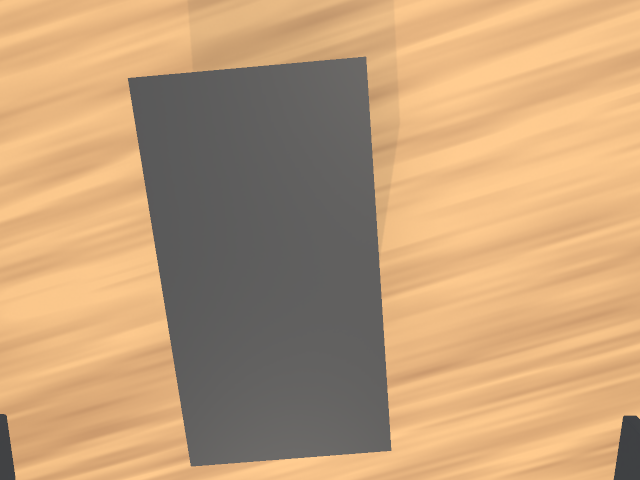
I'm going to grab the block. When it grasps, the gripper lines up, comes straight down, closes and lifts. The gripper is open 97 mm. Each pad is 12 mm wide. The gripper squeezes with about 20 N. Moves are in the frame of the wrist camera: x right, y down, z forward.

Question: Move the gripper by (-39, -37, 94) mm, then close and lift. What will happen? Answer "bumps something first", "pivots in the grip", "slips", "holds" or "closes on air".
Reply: bumps something first

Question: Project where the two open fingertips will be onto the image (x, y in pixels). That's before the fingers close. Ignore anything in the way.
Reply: (41, 226) and (348, 227)

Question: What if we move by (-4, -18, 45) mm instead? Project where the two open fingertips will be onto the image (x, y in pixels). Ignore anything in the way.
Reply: (94, 305) and (507, 307)

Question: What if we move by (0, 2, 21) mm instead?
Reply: (67, 418) and (564, 419)

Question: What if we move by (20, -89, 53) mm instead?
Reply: (201, 12) and (591, 15)
